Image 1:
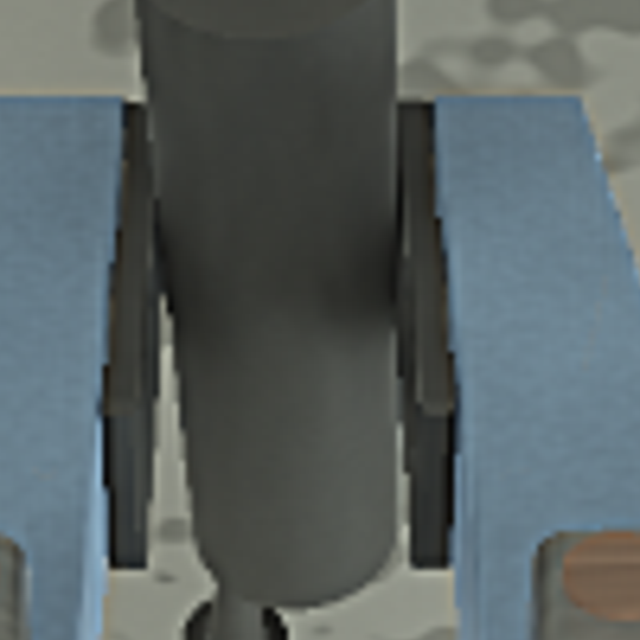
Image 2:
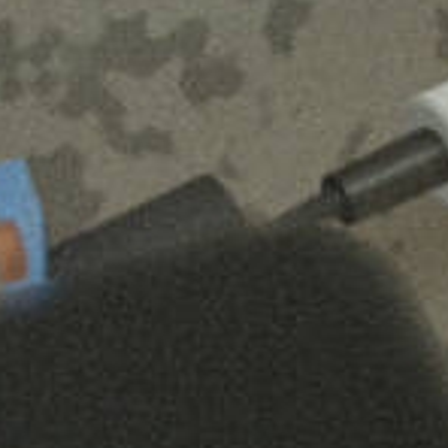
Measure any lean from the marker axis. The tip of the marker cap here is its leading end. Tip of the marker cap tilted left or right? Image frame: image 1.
Right

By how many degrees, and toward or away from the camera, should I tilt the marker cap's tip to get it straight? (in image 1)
3 degrees, away from the camera.

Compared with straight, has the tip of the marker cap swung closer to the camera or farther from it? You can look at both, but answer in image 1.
closer

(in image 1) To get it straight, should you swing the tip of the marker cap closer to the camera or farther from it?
farther

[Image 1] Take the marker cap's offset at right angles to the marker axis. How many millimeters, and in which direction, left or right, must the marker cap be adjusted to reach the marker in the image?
3.0 mm, left

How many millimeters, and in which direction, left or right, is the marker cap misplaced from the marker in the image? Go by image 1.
3.0 mm, right

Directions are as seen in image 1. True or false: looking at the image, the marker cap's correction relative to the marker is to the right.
False

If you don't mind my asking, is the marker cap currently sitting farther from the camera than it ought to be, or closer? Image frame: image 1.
farther
